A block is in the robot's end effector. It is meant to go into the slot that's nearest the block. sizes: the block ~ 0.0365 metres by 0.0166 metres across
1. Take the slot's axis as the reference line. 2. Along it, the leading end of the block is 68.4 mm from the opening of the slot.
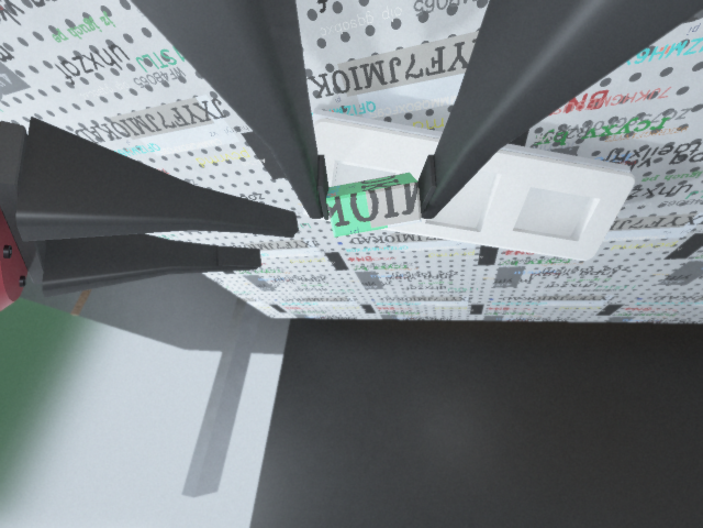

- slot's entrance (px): [364, 183]
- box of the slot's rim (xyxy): [333, 163, 396, 202]
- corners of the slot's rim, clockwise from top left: [337, 163], [396, 173], [390, 202], [333, 193]
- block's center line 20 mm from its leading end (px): [374, 209]
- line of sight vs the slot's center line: 12 degrees
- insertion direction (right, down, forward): [0.00, -0.44, 0.90]
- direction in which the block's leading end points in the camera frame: [0.00, -0.44, 0.90]
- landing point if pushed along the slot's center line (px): [365, 171]

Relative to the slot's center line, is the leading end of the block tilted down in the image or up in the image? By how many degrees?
0 degrees

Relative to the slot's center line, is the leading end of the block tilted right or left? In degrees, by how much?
0 degrees

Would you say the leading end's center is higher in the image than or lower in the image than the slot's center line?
higher

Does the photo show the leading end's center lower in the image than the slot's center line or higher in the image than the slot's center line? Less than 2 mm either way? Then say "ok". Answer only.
higher

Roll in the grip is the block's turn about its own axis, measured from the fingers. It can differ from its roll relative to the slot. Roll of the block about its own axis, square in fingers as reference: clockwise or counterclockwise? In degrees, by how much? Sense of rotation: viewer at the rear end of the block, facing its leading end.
counterclockwise, 10 degrees

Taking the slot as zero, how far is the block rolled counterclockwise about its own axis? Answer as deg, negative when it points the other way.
20

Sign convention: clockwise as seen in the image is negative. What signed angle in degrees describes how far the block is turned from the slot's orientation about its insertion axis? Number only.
20
